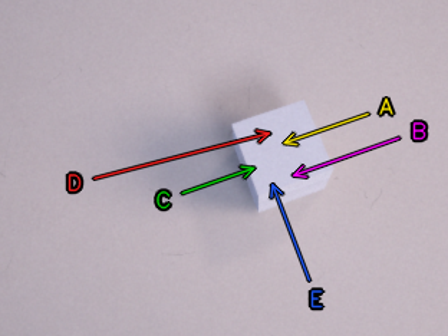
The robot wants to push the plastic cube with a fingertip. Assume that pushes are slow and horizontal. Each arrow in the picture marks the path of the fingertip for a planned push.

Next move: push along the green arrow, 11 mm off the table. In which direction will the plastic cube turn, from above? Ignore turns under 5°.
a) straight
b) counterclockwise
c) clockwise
a
